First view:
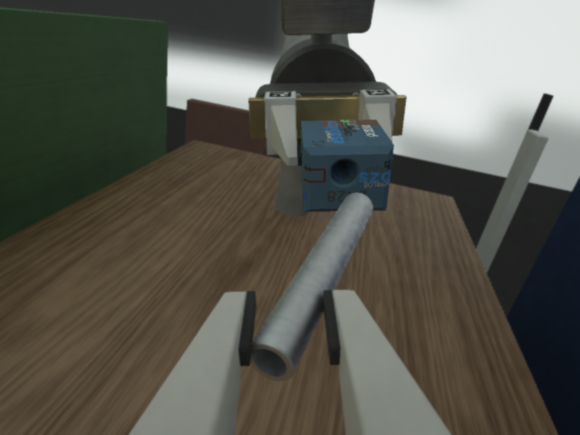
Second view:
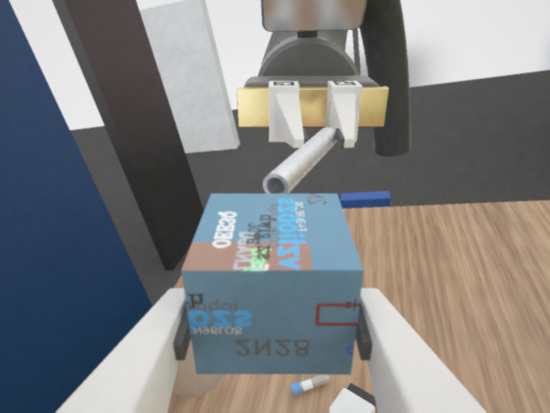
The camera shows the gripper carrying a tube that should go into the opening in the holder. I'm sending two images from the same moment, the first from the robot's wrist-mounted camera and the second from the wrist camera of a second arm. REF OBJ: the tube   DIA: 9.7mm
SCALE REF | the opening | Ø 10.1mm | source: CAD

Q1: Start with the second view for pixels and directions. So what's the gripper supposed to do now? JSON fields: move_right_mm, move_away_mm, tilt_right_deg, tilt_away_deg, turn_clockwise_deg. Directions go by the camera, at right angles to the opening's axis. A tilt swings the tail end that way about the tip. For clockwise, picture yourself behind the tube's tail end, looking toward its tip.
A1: {"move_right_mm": 1.2, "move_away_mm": -0.4, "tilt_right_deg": -23, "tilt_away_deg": 0, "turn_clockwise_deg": 0}
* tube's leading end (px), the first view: [357, 206]
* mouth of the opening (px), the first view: [344, 173]
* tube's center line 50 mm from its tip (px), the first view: [300, 307]
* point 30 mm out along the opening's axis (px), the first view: [356, 211]
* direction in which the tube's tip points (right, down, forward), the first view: [0.39, -0.46, 0.80]
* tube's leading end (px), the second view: [275, 186]
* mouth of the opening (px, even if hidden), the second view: [279, 221]
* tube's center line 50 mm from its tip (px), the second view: [318, 146]
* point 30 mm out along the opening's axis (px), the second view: [278, 181]
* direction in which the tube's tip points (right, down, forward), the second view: [-0.39, 0.42, -0.82]
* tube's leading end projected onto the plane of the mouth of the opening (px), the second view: [275, 222]
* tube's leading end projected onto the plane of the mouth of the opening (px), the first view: [347, 174]
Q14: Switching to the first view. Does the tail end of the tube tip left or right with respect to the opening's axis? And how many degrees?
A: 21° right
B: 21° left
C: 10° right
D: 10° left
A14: B
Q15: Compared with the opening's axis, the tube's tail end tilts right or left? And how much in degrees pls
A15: left, 21°
